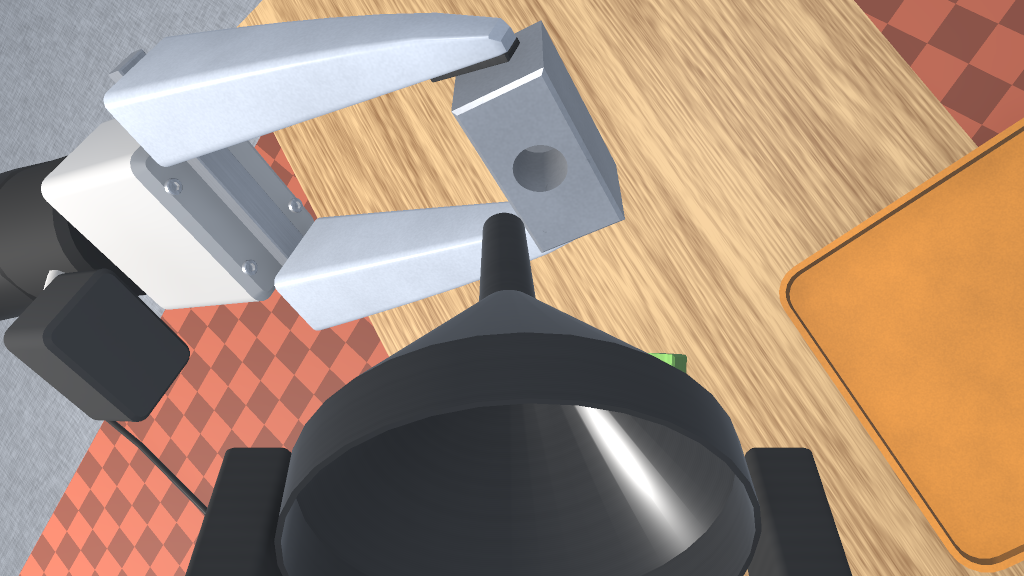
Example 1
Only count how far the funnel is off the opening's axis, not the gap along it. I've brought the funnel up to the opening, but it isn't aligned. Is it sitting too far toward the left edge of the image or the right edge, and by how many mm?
The left edge, 8 mm
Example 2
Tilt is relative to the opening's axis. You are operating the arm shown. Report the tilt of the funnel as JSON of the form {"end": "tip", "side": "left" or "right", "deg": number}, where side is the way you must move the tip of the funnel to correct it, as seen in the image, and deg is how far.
{"end": "tip", "side": "right", "deg": 2.5}
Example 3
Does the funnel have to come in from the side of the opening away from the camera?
No
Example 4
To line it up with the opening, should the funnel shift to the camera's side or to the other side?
the other side
